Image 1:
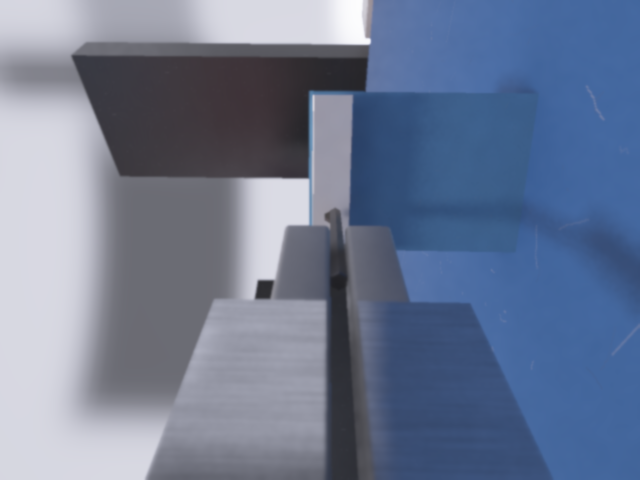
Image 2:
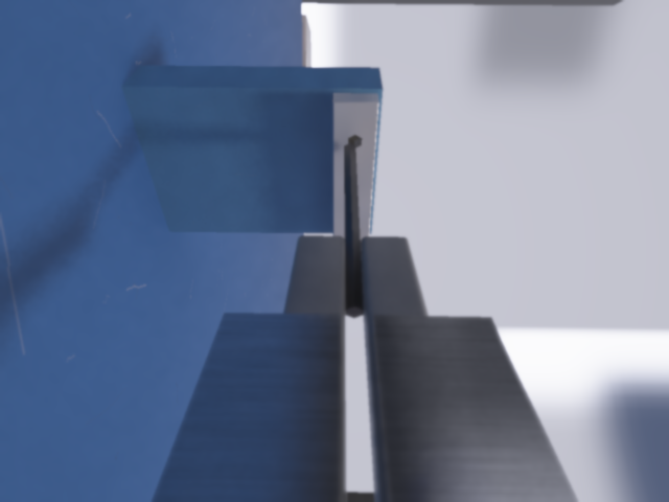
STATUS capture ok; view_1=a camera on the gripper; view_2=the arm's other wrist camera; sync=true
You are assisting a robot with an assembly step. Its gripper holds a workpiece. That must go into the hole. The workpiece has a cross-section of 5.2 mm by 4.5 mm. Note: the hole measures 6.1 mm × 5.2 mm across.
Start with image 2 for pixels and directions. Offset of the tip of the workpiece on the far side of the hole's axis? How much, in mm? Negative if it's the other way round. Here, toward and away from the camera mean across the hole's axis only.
2
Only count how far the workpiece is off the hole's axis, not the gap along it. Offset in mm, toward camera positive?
-2 mm
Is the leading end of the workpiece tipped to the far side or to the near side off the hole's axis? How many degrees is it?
0°
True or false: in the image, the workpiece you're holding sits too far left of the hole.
True
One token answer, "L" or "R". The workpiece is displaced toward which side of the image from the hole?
L
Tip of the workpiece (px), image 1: (335, 213)
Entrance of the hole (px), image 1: (330, 217)
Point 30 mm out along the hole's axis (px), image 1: (331, 235)
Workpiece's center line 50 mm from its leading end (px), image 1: (336, 246)
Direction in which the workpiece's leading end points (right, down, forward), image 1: [0.02, -0.28, 0.96]
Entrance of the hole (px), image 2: (355, 141)
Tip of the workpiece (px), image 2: (349, 148)
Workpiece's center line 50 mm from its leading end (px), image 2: (352, 233)
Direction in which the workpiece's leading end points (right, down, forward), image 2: [0.01, -0.68, 0.73]
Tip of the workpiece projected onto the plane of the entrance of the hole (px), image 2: (349, 146)
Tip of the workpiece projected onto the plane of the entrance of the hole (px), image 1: (335, 212)
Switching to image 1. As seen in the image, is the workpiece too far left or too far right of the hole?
Too far right
